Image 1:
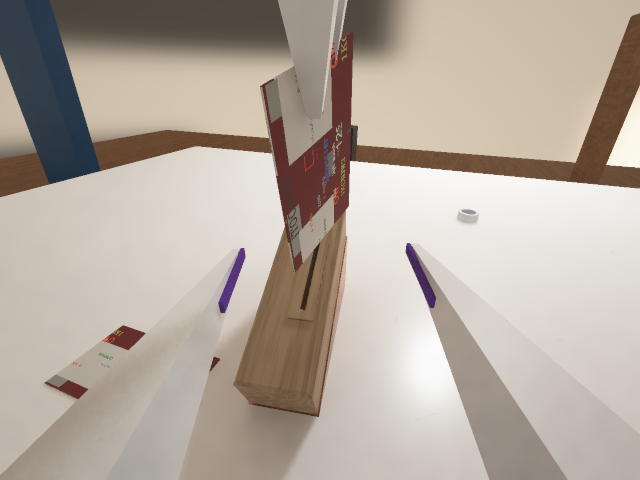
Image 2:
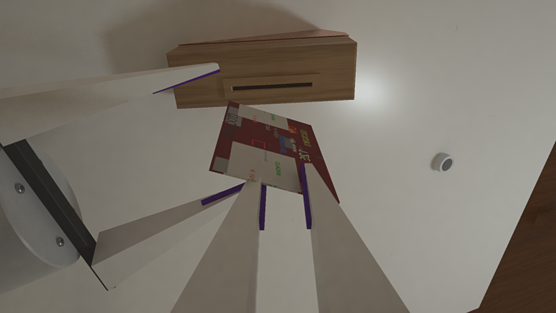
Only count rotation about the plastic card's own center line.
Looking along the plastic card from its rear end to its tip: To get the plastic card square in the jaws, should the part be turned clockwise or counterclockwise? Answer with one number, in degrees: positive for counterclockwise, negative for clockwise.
20
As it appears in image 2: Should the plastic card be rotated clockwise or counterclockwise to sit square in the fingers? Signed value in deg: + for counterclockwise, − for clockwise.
20
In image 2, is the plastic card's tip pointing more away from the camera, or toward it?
Away
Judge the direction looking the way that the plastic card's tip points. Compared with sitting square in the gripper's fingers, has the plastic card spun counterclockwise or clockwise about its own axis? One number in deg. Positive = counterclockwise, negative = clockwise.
-20
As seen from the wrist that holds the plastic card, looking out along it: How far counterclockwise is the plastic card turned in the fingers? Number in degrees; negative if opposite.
-20
